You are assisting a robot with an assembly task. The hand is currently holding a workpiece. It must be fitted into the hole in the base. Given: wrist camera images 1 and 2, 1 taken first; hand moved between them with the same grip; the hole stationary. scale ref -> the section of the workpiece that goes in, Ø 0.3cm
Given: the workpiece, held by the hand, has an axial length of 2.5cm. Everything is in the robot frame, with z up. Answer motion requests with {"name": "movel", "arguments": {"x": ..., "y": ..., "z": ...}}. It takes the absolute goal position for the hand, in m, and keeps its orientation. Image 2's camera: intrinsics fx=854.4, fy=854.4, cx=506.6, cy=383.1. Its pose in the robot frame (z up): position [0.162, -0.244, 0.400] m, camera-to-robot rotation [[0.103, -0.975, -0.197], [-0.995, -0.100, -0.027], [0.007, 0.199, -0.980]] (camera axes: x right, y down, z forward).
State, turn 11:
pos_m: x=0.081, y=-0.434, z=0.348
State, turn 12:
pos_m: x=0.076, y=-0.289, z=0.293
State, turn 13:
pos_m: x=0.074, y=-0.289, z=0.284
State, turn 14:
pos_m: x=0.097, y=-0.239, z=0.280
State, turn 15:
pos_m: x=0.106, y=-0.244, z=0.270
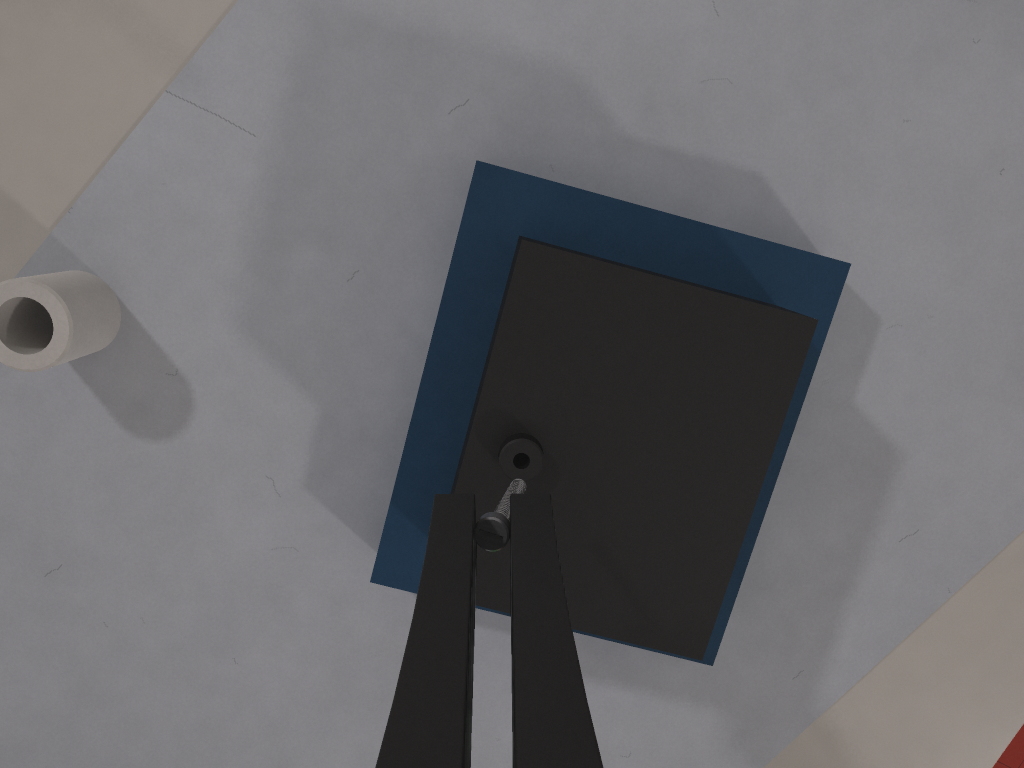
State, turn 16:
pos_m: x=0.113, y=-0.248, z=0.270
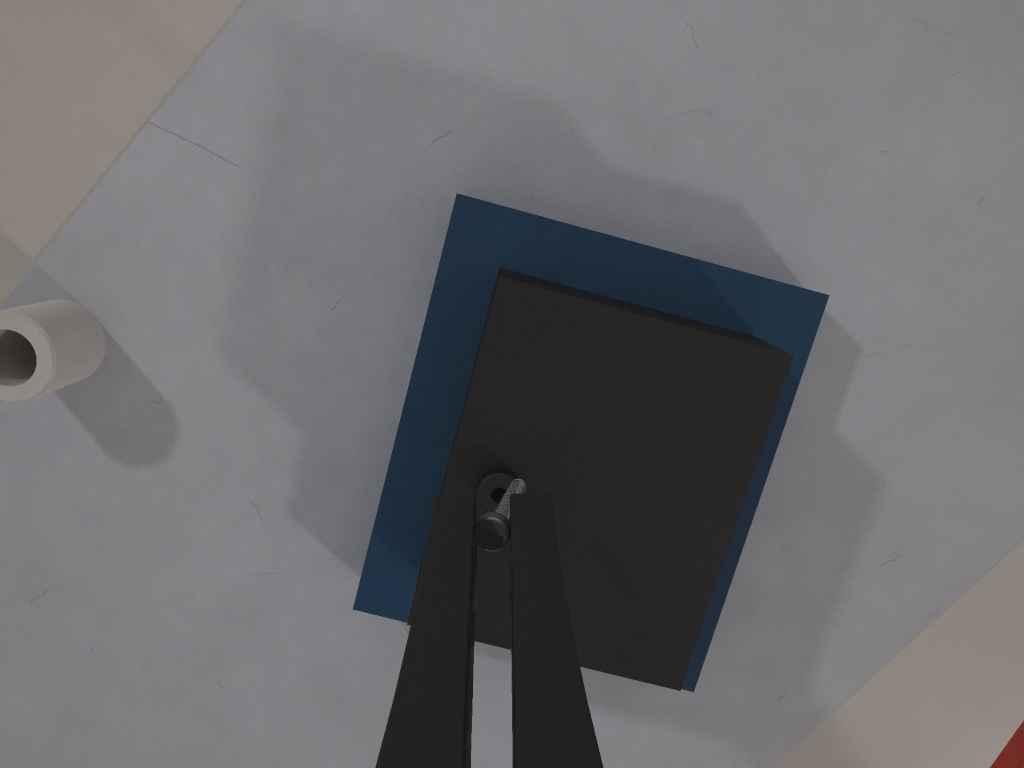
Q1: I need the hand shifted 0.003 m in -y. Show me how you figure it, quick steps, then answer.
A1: Now at x=0.113, y=-0.248, z=0.270
Move by x=0.000, y=-0.003, z=0.000
x: 0.113 + 0.000 = 0.113
y: -0.248 - 0.003 = -0.251
z: 0.270 + 0.000 = 0.270
So: {"name": "movel", "arguments": {"x": 0.113, "y": -0.251, "z": 0.270}}
